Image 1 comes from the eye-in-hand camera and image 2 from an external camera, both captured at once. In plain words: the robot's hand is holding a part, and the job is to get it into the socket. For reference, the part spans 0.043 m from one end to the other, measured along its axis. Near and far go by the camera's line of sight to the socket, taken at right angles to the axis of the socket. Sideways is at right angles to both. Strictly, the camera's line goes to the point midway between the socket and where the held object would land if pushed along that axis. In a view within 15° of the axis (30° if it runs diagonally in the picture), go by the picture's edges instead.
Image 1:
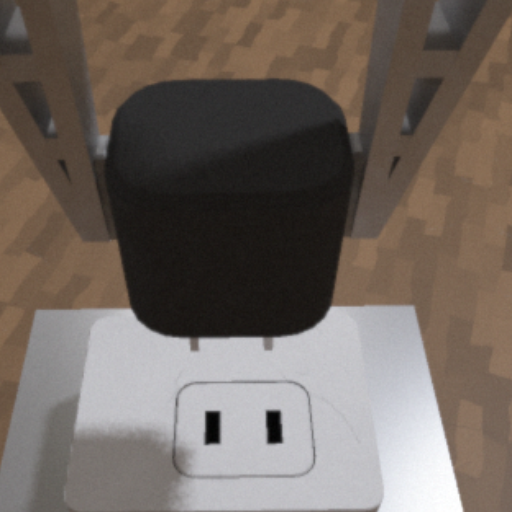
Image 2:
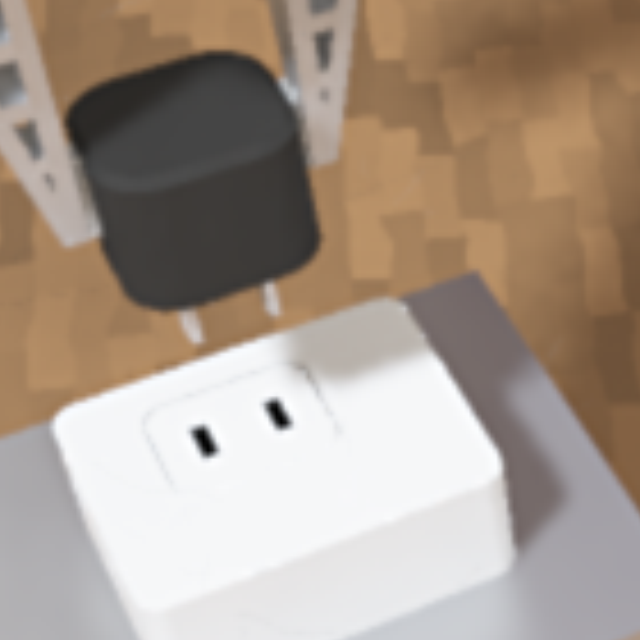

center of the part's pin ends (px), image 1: (231, 337)
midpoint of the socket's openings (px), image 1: (243, 427)
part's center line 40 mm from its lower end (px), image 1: (229, 148)
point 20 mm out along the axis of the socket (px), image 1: (244, 372)
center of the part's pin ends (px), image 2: (231, 318)
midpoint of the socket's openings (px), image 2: (241, 427)
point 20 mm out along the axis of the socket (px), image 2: (219, 344)
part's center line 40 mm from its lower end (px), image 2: (182, 125)
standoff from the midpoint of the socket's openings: 2.72 cm
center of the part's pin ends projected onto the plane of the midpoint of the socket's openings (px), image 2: (259, 432)
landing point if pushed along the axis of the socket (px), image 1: (232, 416)
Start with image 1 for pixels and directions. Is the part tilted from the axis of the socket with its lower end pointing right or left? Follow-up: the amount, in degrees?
0.0°
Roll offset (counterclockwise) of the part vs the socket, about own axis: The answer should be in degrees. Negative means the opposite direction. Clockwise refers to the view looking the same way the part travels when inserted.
0.0
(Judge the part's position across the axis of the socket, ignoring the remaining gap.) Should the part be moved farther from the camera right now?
No
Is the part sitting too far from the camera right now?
Yes
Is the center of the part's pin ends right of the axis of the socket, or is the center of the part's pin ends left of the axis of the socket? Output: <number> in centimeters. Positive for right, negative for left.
-0.23
